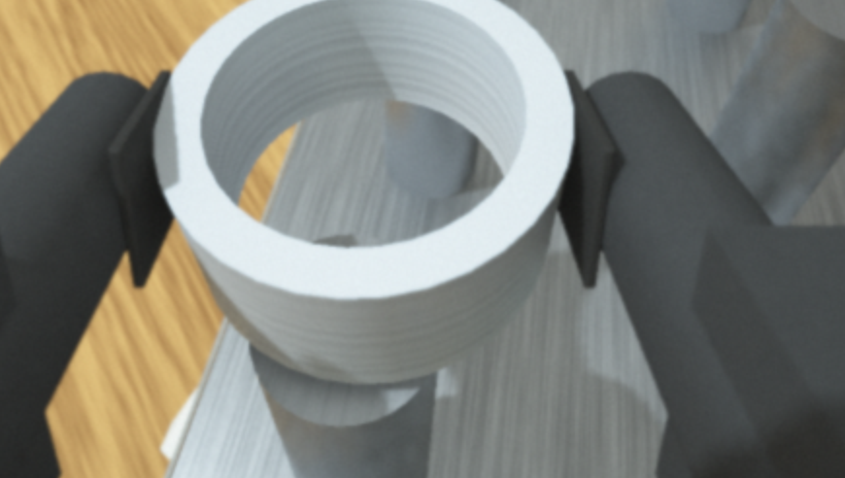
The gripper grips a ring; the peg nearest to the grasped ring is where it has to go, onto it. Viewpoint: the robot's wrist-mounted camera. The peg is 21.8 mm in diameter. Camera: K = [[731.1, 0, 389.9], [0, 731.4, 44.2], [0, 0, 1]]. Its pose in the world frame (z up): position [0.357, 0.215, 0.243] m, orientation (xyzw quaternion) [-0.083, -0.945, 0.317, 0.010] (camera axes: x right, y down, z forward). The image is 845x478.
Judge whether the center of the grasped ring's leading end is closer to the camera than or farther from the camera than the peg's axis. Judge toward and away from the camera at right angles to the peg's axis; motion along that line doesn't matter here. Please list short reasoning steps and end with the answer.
Leading end at (373, 204), peg at (345, 321)
Gap along the axis ≈ 2.1 mm
Pushed straight on, it lands at (374, 213)
Its miss has a component of 104.7 px farther from the camera
Scale that way ≈ 7.78 px/mm
Offset = 104.7 / 7.78 = 13.5 mm
Answer: farther
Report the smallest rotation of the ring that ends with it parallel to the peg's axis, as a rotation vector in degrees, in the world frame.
[-1, -2, 0]
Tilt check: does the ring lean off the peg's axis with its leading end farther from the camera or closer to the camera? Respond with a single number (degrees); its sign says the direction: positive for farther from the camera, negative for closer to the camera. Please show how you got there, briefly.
If it were straight, the ring would be seen about 32° from end-on
It's seen about 32° from end-on
Its back end leans 32 - 32 = 0°
Answer: 0
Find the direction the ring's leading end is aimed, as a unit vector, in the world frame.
[0.02, 0.13, -0.99]
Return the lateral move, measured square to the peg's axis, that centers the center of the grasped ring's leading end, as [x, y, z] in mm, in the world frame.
[5.1, 13.0, 1.8]
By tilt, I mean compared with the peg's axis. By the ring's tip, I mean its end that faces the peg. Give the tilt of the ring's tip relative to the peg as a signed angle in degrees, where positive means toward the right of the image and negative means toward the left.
+2°
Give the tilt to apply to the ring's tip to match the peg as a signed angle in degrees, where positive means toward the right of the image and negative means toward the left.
-2°
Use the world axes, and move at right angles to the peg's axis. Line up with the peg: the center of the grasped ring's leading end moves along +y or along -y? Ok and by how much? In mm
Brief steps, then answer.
Move right ≈ -4.3 mm, along [-1.00, 0.07, -0.04]
Move farther from the camera ≈ -13.5 mm, along [-0.06, -0.99, -0.12]
y: -4.3 × 0.07 + -13.5 × -0.99 = 13.1 mm
Answer: +y, 13.1 mm
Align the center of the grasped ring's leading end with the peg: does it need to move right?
no
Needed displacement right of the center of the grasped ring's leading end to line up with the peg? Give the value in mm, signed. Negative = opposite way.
-4.3
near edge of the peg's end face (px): (351, 425)
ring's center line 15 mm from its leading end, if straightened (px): (370, 129)
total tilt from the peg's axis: 2°
